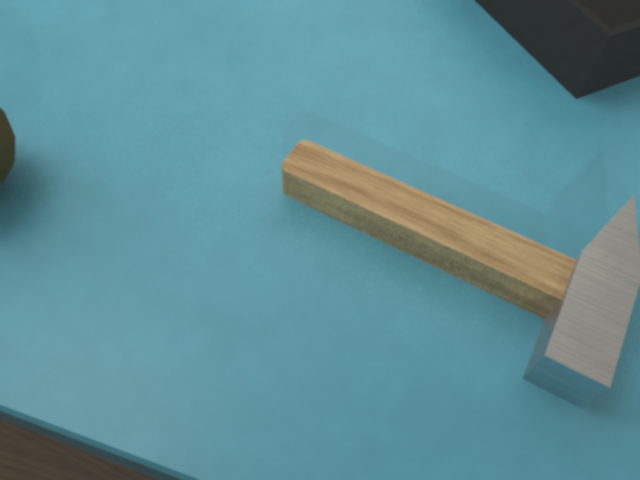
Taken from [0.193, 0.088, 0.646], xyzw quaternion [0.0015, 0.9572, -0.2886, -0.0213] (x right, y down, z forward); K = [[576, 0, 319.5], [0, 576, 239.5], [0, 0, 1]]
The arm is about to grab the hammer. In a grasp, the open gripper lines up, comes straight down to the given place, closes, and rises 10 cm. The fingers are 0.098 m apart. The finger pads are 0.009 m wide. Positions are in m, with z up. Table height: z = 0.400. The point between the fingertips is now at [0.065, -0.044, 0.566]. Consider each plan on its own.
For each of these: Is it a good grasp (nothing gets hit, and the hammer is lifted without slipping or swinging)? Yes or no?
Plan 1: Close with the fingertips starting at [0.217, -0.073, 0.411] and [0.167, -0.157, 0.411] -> No
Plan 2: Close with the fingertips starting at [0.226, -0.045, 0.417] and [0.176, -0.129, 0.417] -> No
